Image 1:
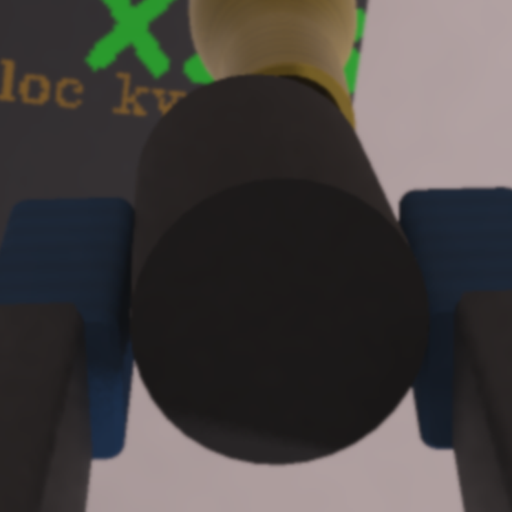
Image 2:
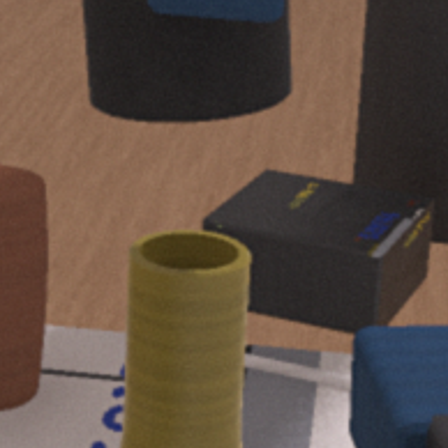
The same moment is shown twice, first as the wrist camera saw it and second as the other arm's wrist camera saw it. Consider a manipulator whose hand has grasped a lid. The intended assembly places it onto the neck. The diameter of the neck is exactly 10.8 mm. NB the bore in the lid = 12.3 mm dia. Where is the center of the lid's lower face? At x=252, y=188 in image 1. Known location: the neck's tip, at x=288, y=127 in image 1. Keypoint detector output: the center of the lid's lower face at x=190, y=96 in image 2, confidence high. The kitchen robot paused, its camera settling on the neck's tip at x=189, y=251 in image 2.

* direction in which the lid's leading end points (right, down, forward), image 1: [-0.08, -0.18, 0.98]
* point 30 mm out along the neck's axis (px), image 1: x=308, y=275
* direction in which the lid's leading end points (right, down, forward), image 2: [0.07, 0.95, 0.31]
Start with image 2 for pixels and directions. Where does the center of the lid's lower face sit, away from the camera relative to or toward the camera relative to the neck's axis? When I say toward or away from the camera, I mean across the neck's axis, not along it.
toward
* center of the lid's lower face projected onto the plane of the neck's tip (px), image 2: x=183, y=264
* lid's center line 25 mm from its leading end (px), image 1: x=275, y=300
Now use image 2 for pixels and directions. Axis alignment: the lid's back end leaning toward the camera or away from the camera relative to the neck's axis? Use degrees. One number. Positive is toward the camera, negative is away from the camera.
-2
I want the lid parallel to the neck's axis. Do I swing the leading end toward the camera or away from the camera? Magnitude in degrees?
away, 2°
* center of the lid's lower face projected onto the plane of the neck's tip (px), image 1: x=248, y=122
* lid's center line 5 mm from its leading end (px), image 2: x=187, y=37
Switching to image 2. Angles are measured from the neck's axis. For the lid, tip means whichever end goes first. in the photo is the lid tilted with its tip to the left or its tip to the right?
right
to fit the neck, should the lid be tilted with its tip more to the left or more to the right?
left
